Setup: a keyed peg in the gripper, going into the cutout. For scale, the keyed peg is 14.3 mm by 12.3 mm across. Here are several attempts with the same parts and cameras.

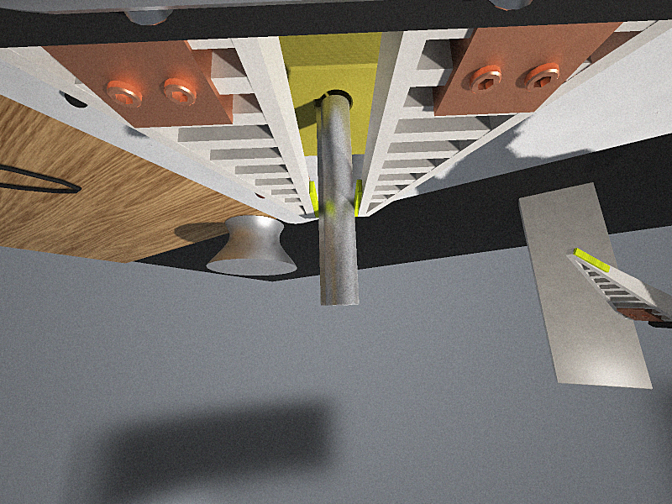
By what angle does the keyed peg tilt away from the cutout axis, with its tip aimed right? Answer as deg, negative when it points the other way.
0

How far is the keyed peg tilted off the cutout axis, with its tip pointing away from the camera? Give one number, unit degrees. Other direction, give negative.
-3

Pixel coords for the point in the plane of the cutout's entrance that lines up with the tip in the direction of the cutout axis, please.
(334, 104)

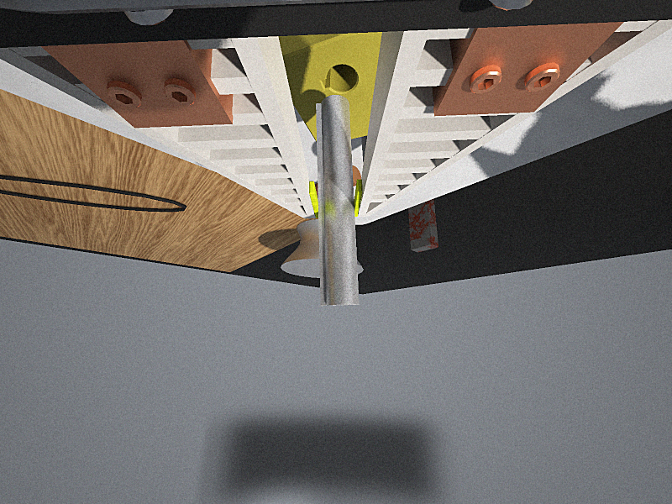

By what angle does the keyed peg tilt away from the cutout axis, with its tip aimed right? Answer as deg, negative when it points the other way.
-3

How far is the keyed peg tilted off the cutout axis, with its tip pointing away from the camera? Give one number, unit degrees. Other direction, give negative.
-6

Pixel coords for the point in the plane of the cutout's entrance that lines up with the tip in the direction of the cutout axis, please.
(335, 82)

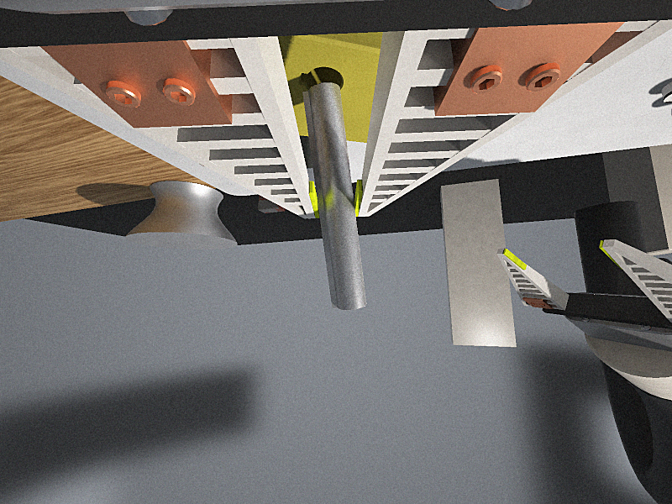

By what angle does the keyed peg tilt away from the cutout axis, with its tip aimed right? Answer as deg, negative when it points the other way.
-7

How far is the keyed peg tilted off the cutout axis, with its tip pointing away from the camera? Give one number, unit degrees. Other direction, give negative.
-14

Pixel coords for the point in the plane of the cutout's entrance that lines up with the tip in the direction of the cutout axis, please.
(323, 83)

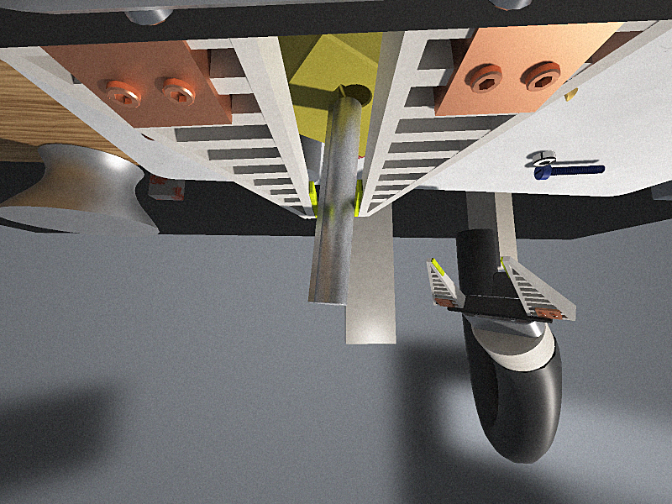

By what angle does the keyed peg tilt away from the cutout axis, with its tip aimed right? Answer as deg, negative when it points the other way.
5

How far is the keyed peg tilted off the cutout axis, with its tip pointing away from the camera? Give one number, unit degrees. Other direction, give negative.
5

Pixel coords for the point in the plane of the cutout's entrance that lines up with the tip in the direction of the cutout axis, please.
(347, 104)

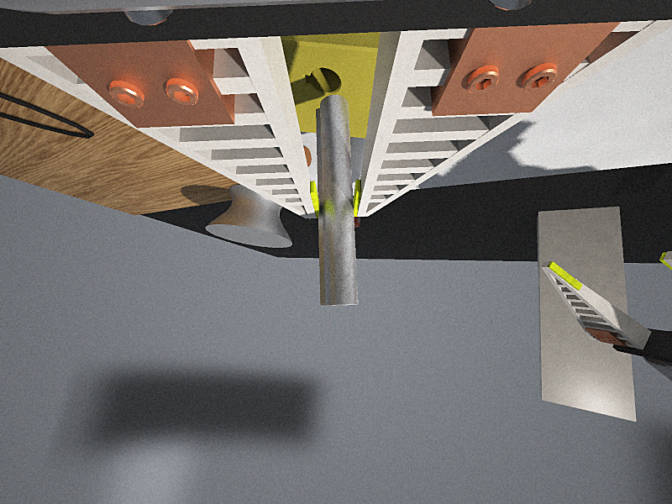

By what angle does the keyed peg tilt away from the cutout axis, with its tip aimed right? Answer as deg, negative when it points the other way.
-9

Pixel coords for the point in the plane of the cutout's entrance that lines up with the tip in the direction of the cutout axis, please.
(337, 81)

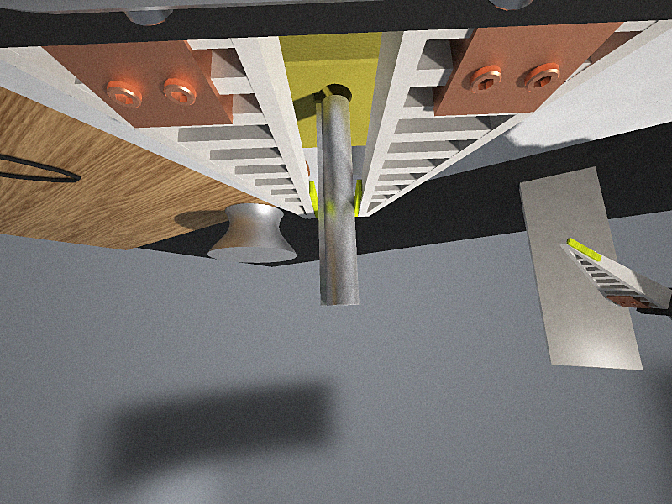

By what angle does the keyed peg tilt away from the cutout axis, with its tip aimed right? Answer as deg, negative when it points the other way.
0

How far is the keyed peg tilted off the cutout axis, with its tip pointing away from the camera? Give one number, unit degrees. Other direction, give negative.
0

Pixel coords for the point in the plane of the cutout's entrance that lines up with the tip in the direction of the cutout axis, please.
(334, 97)

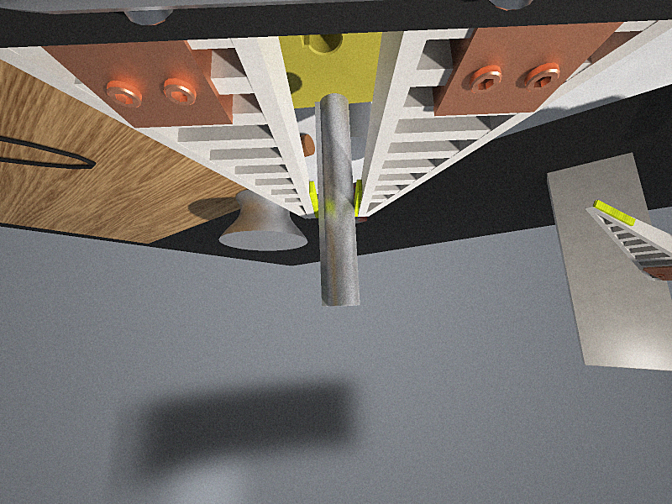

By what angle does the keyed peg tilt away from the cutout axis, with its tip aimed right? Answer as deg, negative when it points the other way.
-1

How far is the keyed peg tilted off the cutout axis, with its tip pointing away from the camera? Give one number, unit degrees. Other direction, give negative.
-2

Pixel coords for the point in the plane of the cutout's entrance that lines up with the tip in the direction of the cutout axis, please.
(332, 60)

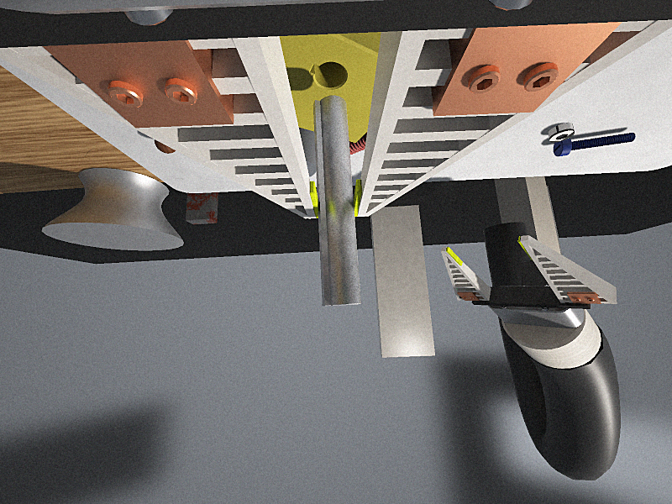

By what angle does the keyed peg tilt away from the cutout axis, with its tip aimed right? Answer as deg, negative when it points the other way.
-1

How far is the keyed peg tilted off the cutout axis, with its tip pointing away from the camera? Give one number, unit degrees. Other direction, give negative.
0

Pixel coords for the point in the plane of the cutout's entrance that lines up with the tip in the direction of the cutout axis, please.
(330, 80)
